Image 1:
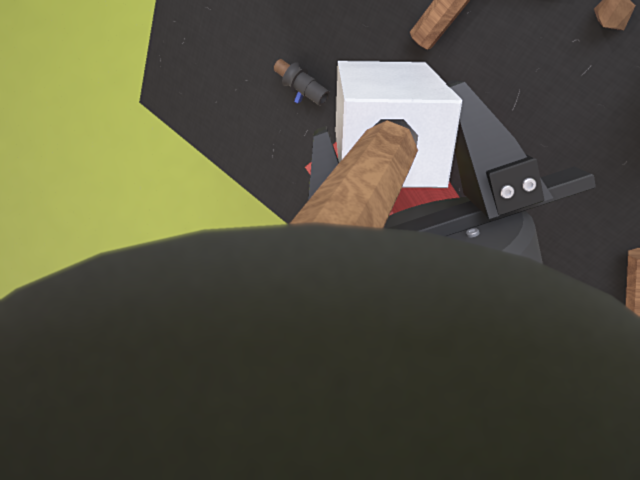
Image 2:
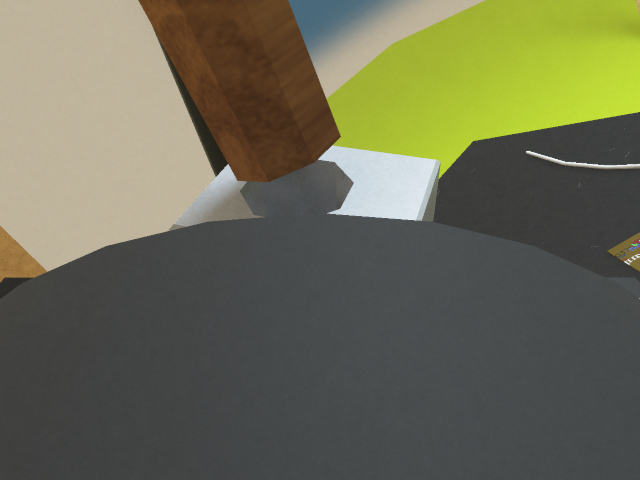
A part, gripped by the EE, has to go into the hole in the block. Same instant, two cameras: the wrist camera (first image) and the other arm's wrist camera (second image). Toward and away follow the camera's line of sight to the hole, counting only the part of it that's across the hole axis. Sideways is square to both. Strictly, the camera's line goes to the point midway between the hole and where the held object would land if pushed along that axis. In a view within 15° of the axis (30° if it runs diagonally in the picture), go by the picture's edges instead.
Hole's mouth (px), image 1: (390, 145)
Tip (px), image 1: (388, 150)
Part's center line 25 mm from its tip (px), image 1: (370, 179)
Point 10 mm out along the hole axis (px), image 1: (393, 156)
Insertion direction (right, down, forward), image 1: [0.00, -0.52, 0.86]
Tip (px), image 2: (287, 150)
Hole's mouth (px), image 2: (296, 186)
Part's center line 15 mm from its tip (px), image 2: (247, 65)
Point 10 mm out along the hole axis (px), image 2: (291, 136)
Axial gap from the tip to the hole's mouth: 6.6 mm
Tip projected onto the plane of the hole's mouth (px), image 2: (290, 182)
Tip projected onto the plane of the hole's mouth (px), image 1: (385, 143)
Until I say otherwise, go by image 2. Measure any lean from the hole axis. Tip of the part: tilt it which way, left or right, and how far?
17.2° to the left
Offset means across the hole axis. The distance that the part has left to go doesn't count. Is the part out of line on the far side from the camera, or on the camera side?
On the far side from the camera, 1.5 mm.
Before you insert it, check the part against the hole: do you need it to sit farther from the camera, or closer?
Closer
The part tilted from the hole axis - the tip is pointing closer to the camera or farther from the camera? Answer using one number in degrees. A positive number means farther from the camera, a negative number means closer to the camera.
-8.3
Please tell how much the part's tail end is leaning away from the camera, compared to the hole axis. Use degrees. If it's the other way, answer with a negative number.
8.3
